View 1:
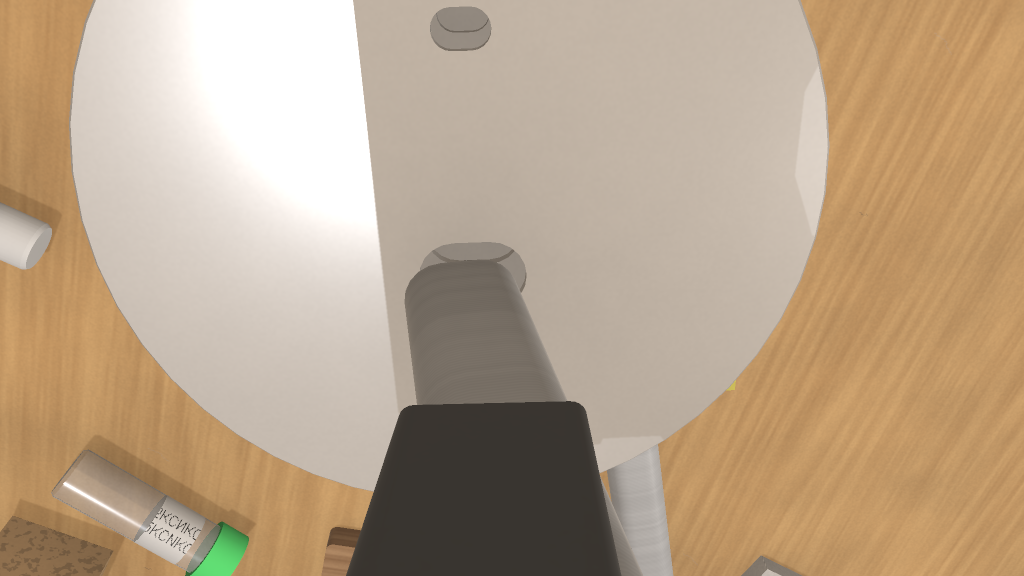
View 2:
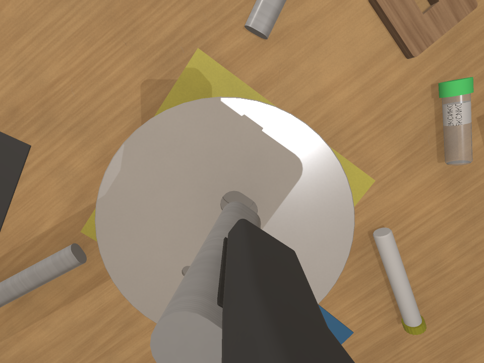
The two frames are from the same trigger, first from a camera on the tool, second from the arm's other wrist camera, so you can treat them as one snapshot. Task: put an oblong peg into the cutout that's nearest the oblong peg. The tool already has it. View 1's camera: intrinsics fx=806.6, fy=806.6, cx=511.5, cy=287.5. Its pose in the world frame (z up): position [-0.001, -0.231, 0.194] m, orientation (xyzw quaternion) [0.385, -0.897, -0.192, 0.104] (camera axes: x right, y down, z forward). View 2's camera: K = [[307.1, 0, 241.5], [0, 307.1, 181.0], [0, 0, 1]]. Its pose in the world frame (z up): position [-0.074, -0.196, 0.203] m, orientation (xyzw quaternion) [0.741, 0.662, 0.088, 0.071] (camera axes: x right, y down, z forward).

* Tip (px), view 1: (461, 297)
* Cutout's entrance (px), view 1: (472, 277)
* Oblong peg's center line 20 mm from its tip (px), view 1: (481, 370)
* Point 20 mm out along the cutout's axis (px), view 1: (472, 342)
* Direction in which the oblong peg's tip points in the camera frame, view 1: [-0.17, -0.41, 0.89]
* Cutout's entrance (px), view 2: (239, 207)
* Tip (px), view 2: (241, 219)
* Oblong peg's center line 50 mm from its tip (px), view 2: (222, 281)
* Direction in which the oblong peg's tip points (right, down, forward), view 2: [0.08, -0.15, 0.99]
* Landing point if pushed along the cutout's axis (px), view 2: (240, 211)
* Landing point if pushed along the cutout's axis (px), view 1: (462, 270)

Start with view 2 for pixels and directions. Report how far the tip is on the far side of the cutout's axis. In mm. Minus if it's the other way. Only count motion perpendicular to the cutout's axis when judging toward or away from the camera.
1.8

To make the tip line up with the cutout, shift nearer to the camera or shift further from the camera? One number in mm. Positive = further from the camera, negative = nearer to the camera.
-1.8

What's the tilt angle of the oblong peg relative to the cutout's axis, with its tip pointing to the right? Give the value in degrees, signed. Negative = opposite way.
6

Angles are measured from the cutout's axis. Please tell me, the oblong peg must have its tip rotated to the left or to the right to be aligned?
To the left.

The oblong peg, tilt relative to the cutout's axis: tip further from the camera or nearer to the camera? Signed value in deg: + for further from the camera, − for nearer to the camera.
5

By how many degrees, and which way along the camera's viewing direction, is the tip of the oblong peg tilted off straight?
5° away from the camera

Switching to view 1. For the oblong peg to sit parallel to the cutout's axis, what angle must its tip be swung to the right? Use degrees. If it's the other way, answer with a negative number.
8

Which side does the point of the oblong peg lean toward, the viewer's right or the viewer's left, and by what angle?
The viewer's left, 8°
